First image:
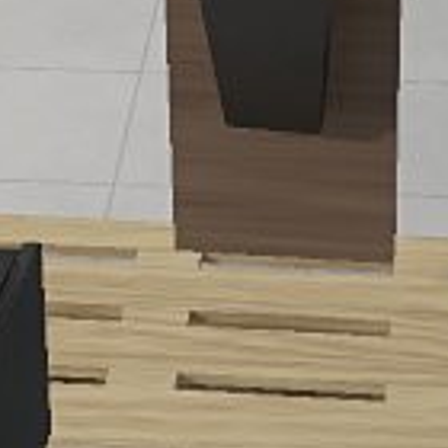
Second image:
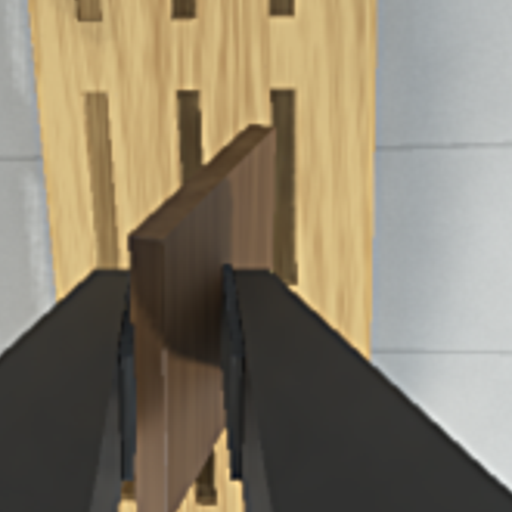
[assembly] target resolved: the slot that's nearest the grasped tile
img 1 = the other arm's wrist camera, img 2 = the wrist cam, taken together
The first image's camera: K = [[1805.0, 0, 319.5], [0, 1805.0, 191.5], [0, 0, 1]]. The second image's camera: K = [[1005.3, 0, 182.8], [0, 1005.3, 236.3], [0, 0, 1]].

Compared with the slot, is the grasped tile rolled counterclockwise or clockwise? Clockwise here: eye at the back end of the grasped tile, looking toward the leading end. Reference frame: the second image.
Clockwise
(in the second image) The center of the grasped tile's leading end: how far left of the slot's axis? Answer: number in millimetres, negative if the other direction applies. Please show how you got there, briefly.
Leading end at (260, 240), slot at (283, 189)
Gap along the axis ≈ 31.6 mm
Pushed straight in, it lands at (272, 185)
Its miss has a component of 11.6 px left
Scale that way ≈ 5.13 px/mm
Offset = 11.6 / 5.13 = 2.3 mm
So: 2.3
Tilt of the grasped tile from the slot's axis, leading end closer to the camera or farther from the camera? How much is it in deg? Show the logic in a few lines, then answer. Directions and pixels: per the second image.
Leading end at (260, 240)
50 mm back along its center line: (153, 383)
If it were straight, that would be at (228, 382)
The difference has a component of 20.7 px farther from the camera
At about 7.25 px/mm, that's 20.7 / 7.25 = 2.9 mm
Its back end leans asin(2.9 / 50) = 3° that way, so its leading end points closer to the camera
So: Closer, 3°
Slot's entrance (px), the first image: (280, 386)
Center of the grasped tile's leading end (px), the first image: (285, 252)
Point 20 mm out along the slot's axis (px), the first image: (279, 307)
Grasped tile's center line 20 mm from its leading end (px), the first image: (284, 152)
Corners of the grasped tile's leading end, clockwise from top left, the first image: (179, 239), (395, 252), (393, 264), (174, 251)
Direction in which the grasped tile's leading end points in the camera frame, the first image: [0.00, 0.89, 0.45]
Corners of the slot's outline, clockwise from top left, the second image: (269, 88), (295, 87), (297, 285), (272, 284)
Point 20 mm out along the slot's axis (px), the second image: (277, 223)
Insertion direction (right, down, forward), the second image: [0.15, -0.34, 0.93]
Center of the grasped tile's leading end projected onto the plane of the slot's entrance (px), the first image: (286, 379)
